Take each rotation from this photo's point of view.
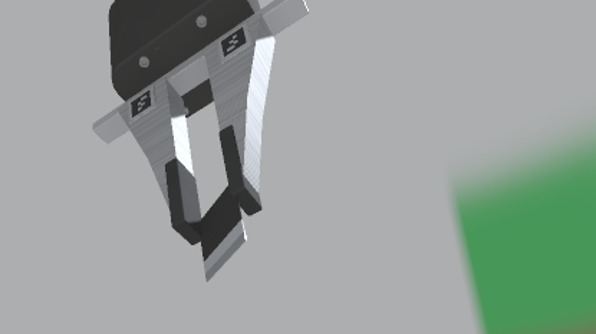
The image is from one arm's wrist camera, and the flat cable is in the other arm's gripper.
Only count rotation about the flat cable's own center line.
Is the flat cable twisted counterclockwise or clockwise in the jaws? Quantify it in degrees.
26° counterclockwise

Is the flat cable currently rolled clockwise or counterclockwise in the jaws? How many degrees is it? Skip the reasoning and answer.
26° counterclockwise

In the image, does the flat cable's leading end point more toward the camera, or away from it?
toward
